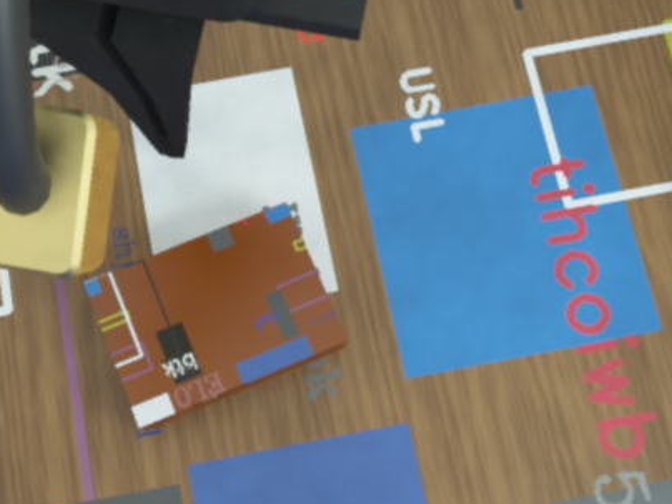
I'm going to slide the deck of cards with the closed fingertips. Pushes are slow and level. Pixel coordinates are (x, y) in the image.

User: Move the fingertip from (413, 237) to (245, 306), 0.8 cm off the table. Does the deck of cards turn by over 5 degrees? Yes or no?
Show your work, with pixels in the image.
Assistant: In the image, it goes mostly left.
The center of mass is at (216, 315).
The push's line passes through the center of mass.
Pushing left, through the center of mass, slides it with almost no turn.
Answer: No
